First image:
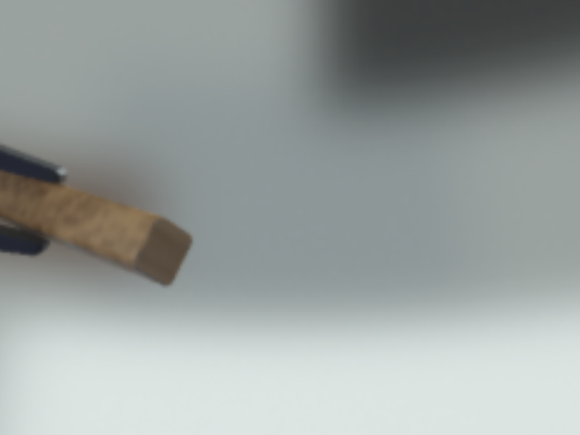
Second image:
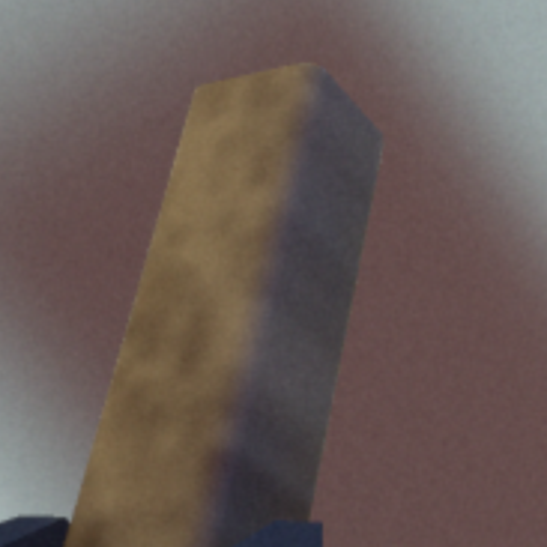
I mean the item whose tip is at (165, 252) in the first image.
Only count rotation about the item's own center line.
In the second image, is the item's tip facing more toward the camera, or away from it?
away
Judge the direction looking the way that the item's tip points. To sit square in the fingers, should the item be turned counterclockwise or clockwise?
clockwise
